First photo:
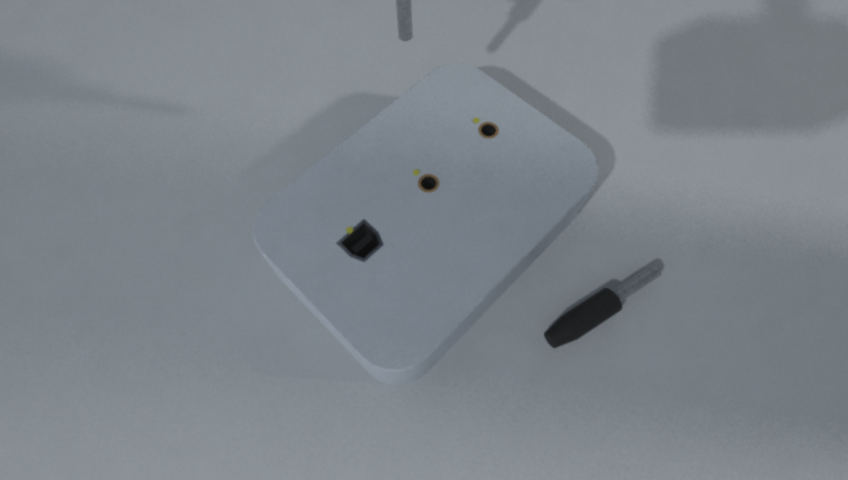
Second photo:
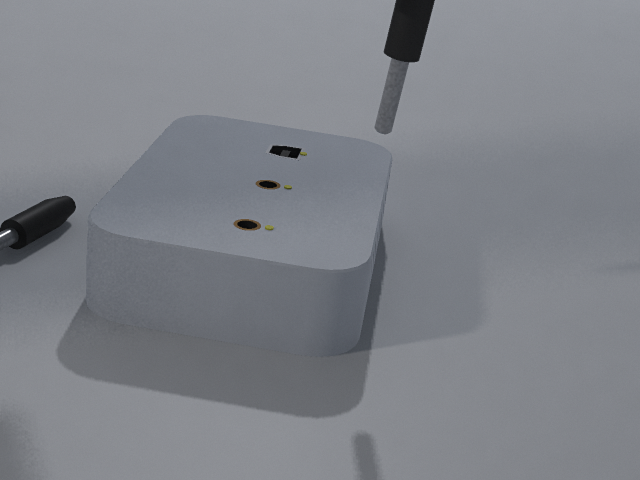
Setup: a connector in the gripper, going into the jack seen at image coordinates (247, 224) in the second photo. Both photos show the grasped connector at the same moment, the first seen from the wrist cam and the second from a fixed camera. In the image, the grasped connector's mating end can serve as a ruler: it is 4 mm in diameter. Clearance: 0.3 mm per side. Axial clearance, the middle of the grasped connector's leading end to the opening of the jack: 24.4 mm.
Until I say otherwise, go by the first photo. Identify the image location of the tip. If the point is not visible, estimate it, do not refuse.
(405, 38)

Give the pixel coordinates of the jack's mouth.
(488, 130)

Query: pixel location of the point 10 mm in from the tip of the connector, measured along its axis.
(403, 5)

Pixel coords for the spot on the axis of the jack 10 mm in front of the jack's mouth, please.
(492, 109)

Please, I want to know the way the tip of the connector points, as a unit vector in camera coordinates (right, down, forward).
[0.03, 0.53, 0.85]

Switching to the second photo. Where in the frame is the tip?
(382, 131)

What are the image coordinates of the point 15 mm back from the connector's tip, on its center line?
(398, 68)

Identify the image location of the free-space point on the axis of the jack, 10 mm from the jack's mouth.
(251, 184)

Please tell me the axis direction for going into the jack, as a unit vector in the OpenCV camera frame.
[-0.12, 0.90, 0.42]

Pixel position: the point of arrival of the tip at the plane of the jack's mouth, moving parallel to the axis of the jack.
(367, 230)

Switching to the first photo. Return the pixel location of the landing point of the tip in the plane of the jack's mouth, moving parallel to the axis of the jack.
(408, 97)

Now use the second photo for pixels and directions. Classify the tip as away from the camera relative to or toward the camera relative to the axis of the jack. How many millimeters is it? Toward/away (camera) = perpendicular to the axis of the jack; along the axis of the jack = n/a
5.5 mm away

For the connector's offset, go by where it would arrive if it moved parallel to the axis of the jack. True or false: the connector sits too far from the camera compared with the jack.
True

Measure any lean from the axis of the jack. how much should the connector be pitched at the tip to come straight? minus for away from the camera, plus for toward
+4°

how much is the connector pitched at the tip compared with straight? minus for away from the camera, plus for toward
-4°

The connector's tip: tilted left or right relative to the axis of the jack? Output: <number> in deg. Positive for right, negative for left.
-5

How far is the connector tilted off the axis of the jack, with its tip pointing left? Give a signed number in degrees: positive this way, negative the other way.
+5
